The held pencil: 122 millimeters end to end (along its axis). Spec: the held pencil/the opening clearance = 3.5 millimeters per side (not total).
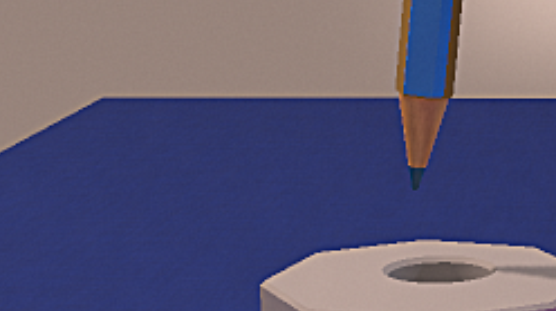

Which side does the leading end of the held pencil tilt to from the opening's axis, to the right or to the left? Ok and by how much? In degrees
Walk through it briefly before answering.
Leading end at (415, 189)
20 mm back along its center line: (426, 65)
If it were straight, that would be at (412, 64)
The difference has a component of 14.5 px to the right
At about 6.42 px/mm, that's 14.5 / 6.42 = 2.3 mm
Its rear end leans asin(2.3 / 20) = 7° that way, so its leading end points to the left
Final answer: 7° left

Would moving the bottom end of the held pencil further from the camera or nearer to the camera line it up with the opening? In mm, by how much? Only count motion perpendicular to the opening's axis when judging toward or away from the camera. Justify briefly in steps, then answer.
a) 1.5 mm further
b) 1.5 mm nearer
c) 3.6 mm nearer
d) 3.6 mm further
Leading end at (415, 189), opening at (439, 269)
Gap along the axis ≈ 12.2 mm
Pushed straight in, it lands at (416, 264)
Its miss has a component of 5.4 px further from the camera
Scale that way ≈ 1.49 px/mm
Offset = 5.4 / 1.49 = 3.6 mm
Final answer: c

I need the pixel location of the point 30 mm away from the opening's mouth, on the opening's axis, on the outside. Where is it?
(435, 81)

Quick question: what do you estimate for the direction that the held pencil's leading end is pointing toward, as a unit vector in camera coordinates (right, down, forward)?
[-0.11, 0.95, 0.29]

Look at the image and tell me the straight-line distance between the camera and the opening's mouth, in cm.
31.2 cm
